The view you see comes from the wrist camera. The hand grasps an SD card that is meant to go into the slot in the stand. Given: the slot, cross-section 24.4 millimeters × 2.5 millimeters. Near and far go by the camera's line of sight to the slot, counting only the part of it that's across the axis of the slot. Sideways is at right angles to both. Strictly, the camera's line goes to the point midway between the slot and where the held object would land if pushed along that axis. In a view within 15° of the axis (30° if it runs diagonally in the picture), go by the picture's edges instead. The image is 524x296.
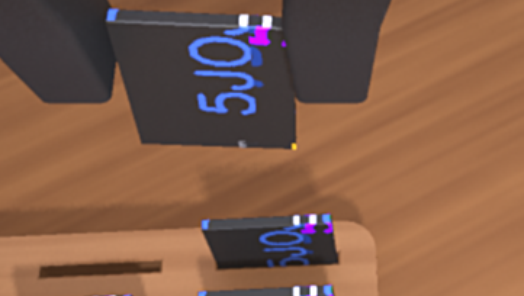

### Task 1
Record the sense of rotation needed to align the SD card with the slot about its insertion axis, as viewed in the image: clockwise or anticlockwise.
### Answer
anticlockwise

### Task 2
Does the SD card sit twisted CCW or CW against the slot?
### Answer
It sits twisted 3° CW.

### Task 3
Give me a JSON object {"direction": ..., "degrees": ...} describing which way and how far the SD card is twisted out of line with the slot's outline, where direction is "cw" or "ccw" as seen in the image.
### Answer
{"direction": "cw", "degrees": 3}

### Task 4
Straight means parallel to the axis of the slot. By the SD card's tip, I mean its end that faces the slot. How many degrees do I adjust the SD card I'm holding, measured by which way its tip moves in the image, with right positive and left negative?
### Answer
5°

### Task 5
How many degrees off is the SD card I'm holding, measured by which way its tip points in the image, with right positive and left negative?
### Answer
-5°

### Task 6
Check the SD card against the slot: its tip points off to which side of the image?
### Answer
Left

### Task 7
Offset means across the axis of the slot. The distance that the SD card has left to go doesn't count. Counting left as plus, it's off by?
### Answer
-28.4 mm

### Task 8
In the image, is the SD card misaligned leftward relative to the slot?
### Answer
No
